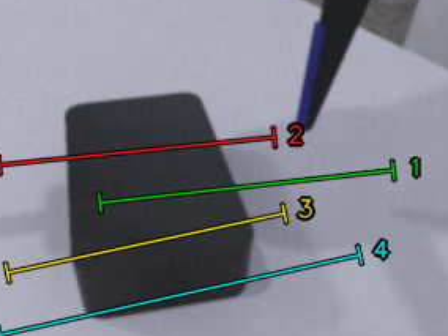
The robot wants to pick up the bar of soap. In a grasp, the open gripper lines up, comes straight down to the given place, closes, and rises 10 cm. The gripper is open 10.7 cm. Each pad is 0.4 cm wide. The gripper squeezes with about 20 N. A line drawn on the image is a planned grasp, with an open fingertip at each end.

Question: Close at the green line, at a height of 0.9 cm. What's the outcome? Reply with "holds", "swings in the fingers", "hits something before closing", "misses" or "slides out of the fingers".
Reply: hits something before closing
